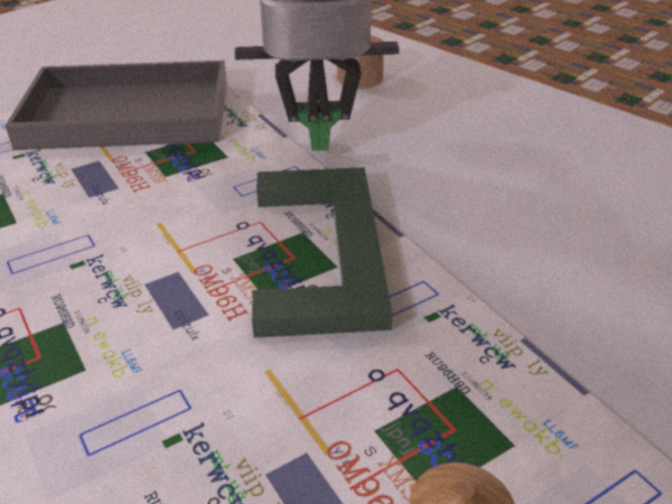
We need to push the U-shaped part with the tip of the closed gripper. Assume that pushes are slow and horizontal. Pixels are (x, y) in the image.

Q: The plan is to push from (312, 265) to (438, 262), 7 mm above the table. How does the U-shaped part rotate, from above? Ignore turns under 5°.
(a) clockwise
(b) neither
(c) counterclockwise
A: c
